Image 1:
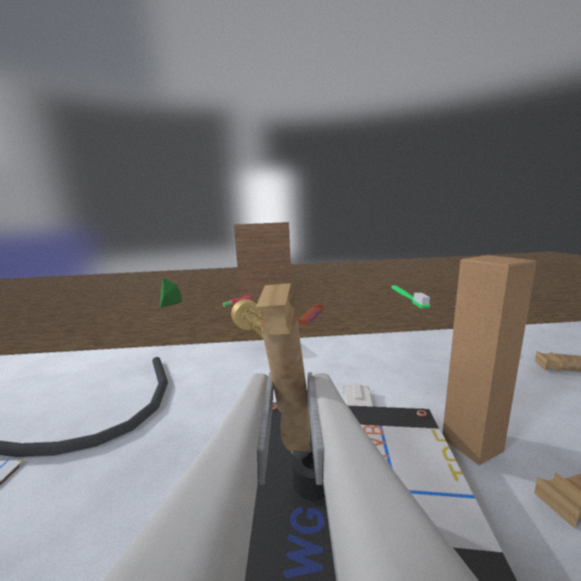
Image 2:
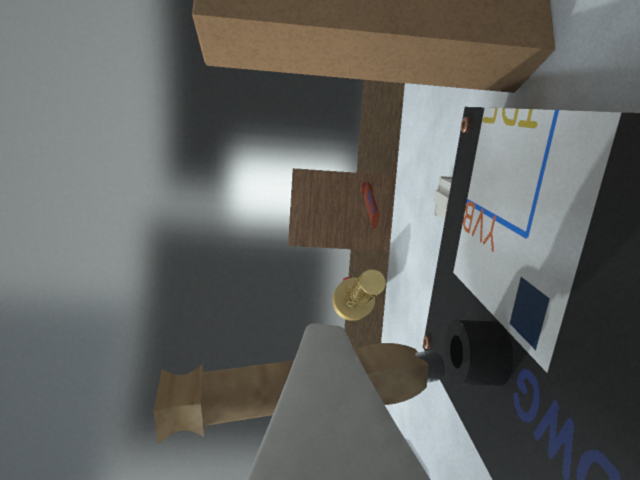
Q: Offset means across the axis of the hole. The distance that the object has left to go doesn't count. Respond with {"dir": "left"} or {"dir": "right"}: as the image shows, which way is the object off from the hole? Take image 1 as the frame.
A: {"dir": "left"}

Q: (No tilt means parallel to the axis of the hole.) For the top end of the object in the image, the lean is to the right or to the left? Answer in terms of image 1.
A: left

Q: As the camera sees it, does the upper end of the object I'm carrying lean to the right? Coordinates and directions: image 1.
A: No

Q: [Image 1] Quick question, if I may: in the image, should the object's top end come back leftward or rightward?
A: It should come back 5° rightward.

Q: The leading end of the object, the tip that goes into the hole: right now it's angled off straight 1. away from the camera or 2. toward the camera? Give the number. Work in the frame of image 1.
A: 1

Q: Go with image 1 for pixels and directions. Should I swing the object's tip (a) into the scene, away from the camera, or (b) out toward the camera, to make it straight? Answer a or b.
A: b

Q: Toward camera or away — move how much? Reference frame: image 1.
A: 0.7 mm toward the camera.
